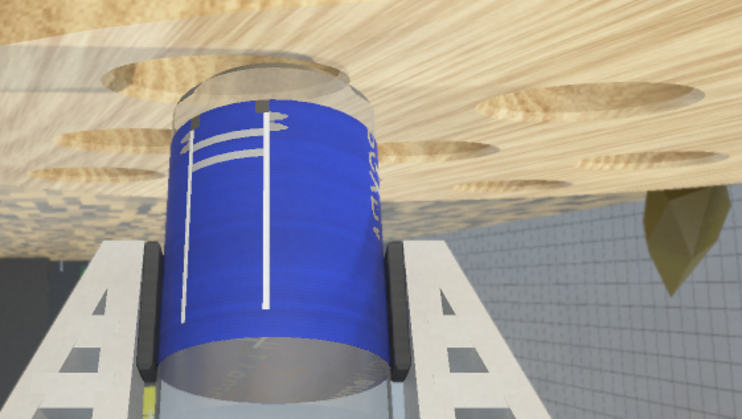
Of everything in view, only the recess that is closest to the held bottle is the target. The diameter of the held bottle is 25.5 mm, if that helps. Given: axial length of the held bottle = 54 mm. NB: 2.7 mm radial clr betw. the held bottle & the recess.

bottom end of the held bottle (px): (273, 108)
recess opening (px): (226, 83)
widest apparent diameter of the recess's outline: 229 px
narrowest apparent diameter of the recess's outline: 47 px
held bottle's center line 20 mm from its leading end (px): (273, 256)
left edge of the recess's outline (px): (112, 83)
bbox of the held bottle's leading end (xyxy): [190, 62, 358, 149]
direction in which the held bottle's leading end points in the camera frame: [0.00, -0.86, 0.52]
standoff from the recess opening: 4.9 mm
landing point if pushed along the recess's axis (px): (273, 71)

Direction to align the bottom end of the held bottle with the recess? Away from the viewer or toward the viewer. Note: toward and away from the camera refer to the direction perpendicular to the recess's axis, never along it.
away

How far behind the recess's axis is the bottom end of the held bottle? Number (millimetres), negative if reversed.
-7.5

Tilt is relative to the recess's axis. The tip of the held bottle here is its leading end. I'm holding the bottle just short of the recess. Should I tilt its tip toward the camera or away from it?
Toward the camera.

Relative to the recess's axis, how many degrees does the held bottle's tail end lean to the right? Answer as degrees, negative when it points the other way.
-1.0
